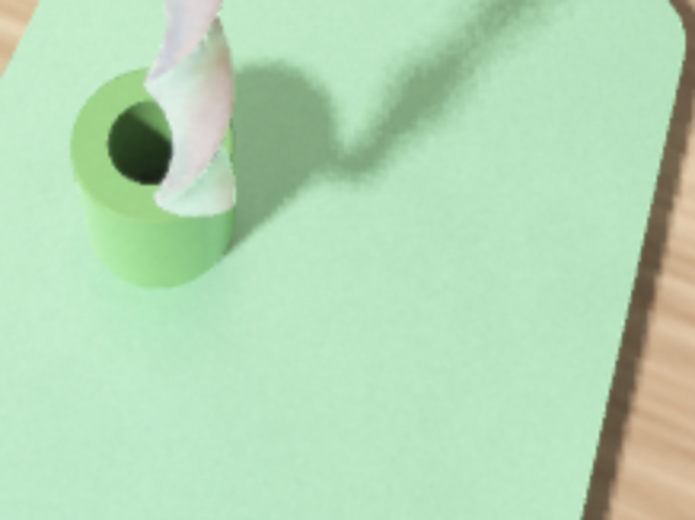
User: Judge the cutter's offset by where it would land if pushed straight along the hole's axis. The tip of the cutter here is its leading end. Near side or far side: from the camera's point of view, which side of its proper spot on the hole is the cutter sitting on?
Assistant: Near side

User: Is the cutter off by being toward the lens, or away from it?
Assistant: Toward the lens, 10.6 mm.

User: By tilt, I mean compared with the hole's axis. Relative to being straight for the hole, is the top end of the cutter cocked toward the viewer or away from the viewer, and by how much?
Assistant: Away from the viewer, 8°

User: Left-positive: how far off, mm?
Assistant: -4.2 mm

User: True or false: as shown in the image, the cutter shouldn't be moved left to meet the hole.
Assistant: False
